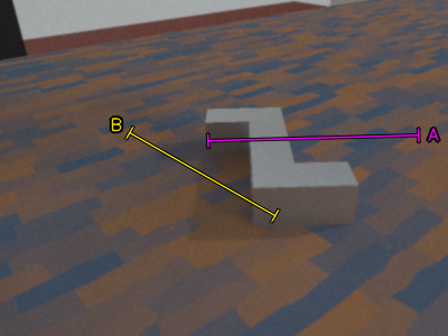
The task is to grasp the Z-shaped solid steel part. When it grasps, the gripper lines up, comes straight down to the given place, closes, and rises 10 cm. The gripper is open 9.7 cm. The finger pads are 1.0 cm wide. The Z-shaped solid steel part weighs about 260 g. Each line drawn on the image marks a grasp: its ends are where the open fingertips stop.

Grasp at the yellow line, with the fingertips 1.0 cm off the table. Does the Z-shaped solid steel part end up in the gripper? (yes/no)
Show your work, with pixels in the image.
Open fingertips: (129, 132) and (275, 215)
Way in: clear.
The fingers overlap it by 0.7 cm from their tips.
They only catch its edge, so the first finger pushes it aside.
Answer: no
